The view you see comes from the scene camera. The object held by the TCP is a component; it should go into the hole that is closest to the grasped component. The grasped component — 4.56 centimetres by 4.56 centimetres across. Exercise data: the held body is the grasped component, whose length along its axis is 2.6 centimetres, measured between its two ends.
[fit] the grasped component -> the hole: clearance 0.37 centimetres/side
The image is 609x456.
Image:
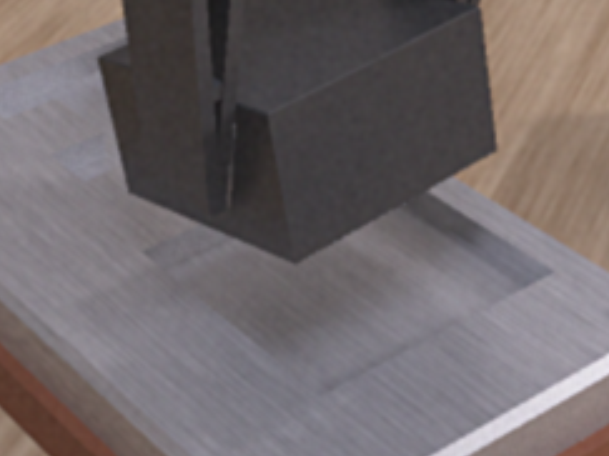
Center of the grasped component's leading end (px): (309, 173)
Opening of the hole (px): (343, 261)
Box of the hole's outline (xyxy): [140, 150, 555, 396]
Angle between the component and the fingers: 20°
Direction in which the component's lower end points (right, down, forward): [0.18, 0.85, 0.49]
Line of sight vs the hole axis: 54°

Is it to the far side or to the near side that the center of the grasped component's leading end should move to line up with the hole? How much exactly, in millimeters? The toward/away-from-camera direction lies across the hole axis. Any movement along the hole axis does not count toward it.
Far side, 1.5 mm

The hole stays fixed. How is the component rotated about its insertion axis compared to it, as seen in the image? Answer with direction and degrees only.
counterclockwise 3 degrees

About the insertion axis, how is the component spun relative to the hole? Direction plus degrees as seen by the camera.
CCW 3°

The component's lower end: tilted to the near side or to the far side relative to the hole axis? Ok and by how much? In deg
Near side, 7°

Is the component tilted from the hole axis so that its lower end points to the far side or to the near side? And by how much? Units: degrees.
Near side, 7°

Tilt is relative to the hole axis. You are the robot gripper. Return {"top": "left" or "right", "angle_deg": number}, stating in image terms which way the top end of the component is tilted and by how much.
{"top": "left", "angle_deg": 8}

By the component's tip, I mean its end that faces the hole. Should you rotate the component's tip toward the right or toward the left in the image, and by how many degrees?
Toward the left, 8°

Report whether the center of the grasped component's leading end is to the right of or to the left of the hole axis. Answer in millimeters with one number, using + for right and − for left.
-5.7

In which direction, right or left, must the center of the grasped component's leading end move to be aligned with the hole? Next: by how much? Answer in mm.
Right, 5.7 mm
